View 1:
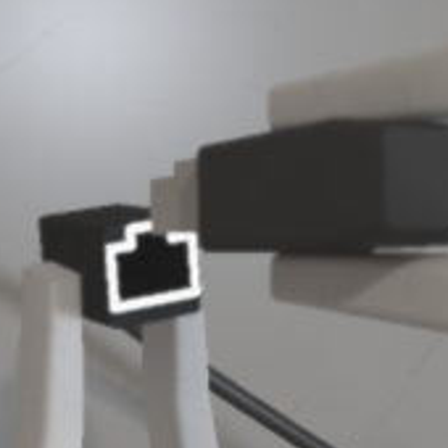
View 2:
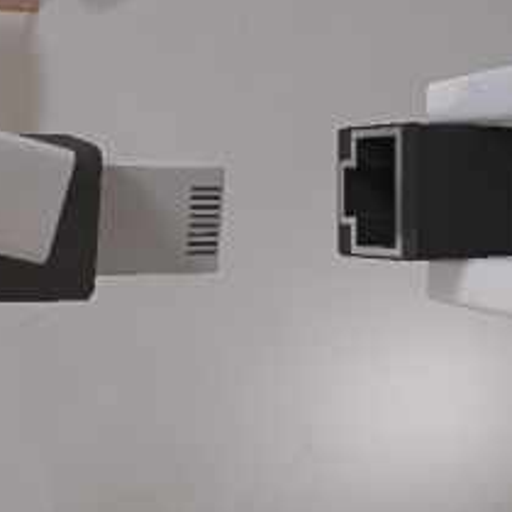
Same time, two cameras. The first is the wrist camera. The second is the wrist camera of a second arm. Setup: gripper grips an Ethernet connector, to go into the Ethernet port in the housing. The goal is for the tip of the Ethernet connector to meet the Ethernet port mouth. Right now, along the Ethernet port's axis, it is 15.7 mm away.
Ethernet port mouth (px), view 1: (153, 270)
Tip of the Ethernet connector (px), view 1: (190, 207)
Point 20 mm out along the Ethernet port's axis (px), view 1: (231, 288)
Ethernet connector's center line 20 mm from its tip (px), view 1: (280, 197)
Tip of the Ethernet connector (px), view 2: (210, 215)
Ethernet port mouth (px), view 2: (375, 191)
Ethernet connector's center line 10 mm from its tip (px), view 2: (126, 215)
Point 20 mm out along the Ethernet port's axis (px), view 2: (225, 192)
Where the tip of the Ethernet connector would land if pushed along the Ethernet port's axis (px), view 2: (322, 213)
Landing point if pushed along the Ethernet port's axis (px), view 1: (131, 200)
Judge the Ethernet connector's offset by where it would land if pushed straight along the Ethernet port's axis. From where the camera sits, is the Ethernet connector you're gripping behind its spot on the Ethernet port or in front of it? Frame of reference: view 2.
Behind
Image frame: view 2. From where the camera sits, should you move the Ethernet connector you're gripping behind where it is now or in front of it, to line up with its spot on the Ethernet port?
In front
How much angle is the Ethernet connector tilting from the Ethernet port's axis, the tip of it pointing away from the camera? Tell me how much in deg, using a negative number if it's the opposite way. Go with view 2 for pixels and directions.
-7
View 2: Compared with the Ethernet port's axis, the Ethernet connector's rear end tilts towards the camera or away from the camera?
Away
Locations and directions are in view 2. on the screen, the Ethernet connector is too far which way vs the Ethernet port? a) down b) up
a
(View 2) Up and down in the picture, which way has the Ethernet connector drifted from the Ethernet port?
Down
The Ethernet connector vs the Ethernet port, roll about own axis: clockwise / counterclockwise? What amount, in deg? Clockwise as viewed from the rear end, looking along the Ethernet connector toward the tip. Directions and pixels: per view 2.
9° clockwise
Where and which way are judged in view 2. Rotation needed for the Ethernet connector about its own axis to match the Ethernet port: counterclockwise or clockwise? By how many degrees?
9° counterclockwise
